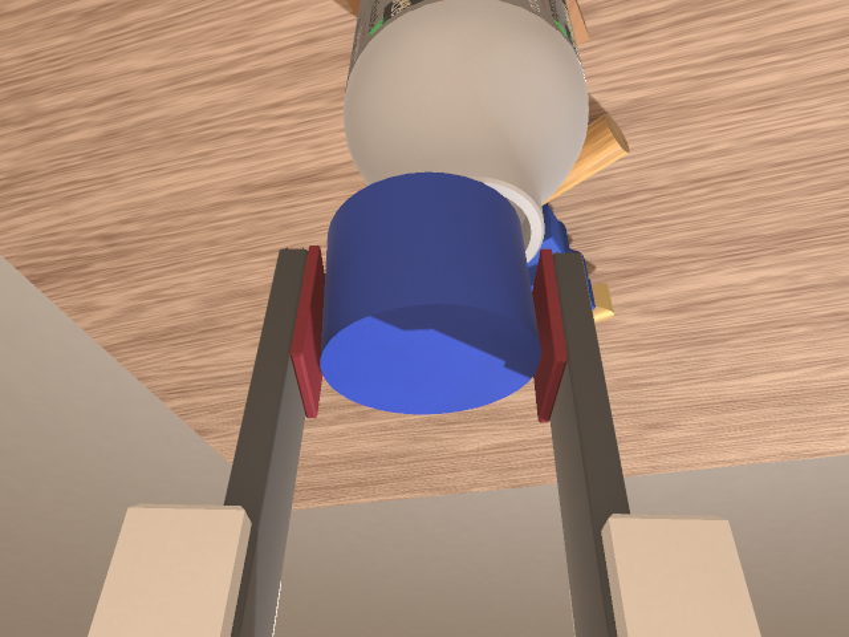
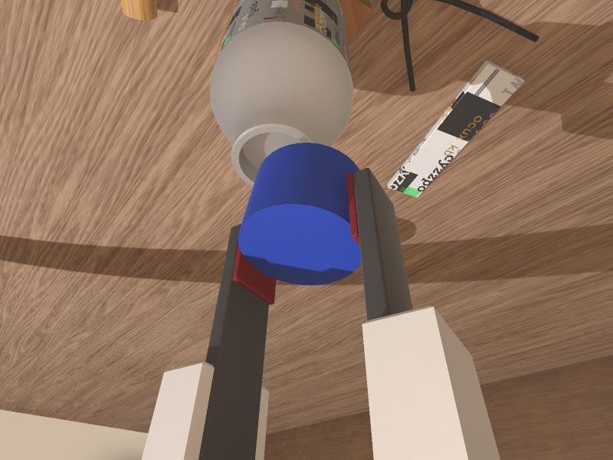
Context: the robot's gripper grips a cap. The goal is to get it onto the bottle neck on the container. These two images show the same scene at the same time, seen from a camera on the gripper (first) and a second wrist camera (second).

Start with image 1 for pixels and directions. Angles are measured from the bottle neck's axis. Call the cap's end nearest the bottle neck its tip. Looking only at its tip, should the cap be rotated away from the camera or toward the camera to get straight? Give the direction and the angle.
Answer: Away from the camera, 5°
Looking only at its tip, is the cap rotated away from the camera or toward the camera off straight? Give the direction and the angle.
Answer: Toward the camera, 5°
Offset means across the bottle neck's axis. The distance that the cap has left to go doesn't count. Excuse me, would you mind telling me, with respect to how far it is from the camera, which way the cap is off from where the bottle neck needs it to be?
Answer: Too near the camera
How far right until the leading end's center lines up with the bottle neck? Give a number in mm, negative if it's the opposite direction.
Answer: 10.1
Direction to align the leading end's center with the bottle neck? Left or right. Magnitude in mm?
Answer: 10.1 mm right
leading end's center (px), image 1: (424, 241)
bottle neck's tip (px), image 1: (469, 237)
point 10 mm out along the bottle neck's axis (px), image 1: (470, 268)
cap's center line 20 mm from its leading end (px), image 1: (428, 318)
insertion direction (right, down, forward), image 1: [0.02, -0.77, 0.64]
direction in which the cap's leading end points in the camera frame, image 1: [-0.03, -0.82, 0.57]
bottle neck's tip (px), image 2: (275, 162)
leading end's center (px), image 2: (310, 187)
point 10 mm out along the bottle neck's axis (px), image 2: (273, 179)
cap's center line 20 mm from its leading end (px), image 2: (304, 225)
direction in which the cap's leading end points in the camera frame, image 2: [0.12, -0.74, 0.67]
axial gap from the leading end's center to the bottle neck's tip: 11.6 mm
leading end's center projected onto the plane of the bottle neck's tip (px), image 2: (310, 168)
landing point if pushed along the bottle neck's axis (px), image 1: (425, 206)
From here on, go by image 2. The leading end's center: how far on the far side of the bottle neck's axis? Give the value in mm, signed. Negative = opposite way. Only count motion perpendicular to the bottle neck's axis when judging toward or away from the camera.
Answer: 1.6
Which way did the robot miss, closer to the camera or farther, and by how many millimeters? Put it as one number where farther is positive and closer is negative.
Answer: +1.6 mm
